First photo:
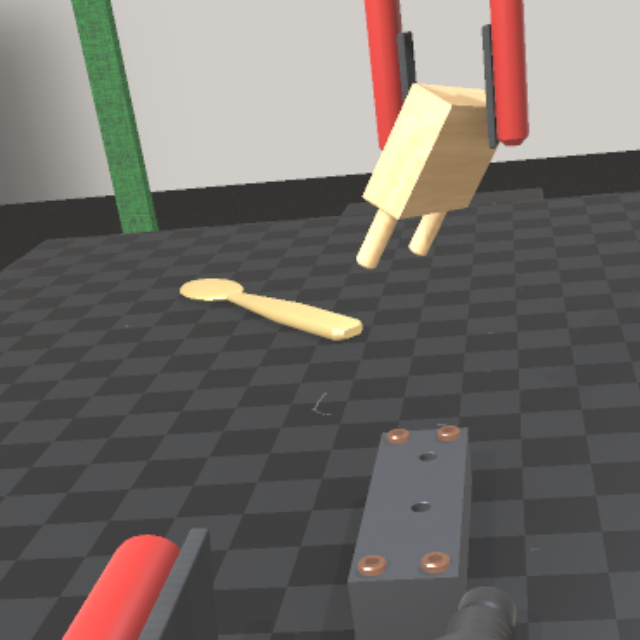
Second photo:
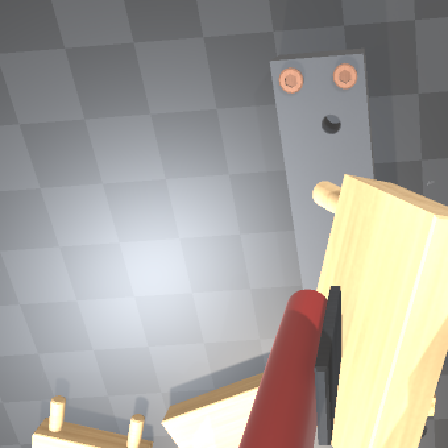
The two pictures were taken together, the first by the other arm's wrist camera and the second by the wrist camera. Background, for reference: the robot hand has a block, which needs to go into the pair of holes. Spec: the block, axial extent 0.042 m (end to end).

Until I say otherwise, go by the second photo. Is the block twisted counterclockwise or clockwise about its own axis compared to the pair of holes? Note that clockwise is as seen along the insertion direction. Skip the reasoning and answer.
Clockwise

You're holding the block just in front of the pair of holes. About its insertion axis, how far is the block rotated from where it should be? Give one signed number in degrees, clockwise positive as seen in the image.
+22°

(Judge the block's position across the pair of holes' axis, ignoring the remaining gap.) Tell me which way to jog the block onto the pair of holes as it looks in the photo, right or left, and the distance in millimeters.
Right, 2 millimeters

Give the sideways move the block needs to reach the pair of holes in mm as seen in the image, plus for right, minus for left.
+2 mm

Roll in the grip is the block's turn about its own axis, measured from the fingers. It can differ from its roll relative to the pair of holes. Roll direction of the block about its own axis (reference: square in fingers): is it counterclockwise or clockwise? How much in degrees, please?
Clockwise, 17 degrees

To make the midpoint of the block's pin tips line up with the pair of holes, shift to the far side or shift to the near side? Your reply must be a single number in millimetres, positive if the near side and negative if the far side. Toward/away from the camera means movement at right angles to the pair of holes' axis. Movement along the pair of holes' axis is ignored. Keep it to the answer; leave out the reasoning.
2

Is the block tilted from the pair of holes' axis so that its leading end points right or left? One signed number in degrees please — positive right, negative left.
-29

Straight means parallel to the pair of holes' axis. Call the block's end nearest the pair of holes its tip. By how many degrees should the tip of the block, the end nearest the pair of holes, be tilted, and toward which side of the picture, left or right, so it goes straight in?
29° to the right

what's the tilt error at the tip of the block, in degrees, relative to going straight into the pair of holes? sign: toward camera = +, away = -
-11°
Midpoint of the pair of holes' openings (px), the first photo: [424, 480]
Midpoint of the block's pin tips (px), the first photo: [392, 258]
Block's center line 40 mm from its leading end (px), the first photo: [464, 106]
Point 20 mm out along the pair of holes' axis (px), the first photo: [417, 414]
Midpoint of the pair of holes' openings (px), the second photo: [336, 175]
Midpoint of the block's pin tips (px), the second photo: [306, 263]
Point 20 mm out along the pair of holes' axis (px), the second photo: [331, 195]
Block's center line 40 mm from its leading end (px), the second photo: [413, 348]
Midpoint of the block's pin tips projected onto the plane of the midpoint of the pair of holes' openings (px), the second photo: [329, 178]
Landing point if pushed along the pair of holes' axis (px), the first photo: [416, 482]
